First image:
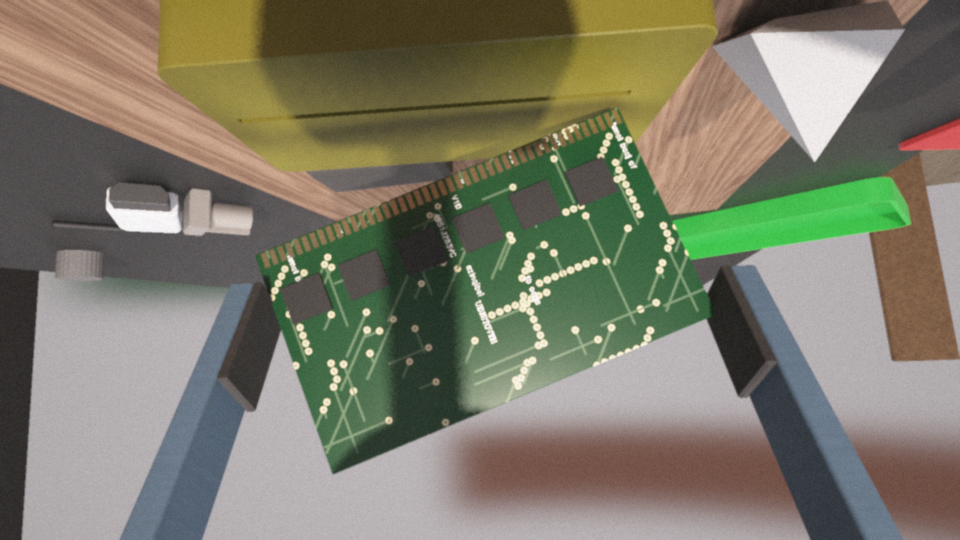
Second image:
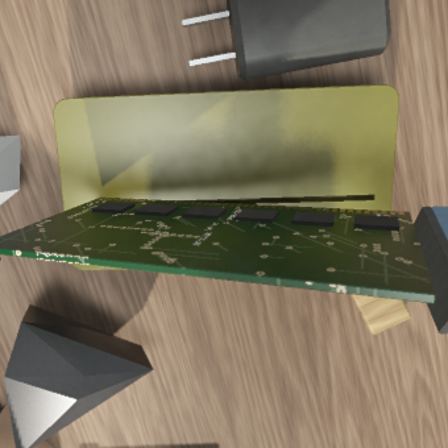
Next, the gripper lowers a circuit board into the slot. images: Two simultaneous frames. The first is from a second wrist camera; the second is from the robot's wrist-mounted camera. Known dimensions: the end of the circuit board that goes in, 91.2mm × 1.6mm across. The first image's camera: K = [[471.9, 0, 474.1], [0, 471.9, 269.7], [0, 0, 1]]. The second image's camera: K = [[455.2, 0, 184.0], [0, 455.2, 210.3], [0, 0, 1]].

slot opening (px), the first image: (432, 107)
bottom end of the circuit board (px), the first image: (437, 181)
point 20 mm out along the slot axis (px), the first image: (436, 189)
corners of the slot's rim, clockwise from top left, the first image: (245, 118), (622, 91), (620, 95), (249, 122)
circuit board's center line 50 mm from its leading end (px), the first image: (521, 383)
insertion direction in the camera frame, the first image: [-0.06, -0.99, 0.14]
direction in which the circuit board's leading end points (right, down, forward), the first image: [-0.38, -0.92, 0.12]
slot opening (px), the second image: (232, 201)
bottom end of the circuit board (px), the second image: (235, 206)
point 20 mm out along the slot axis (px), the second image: (236, 218)
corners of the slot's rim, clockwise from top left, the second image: (100, 202), (368, 194), (368, 200), (101, 208)
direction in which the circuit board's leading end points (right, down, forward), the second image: [0.37, -0.24, 0.90]
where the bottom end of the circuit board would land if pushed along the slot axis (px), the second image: (232, 193)
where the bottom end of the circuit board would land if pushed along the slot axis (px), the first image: (434, 112)
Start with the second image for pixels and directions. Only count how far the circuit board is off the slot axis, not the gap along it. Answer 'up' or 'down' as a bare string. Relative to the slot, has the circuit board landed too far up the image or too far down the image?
up
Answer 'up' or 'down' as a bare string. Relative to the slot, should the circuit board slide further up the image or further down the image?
down
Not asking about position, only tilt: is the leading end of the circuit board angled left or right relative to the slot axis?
right
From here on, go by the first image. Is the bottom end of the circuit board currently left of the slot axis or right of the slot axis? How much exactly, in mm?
right, 0.3 mm
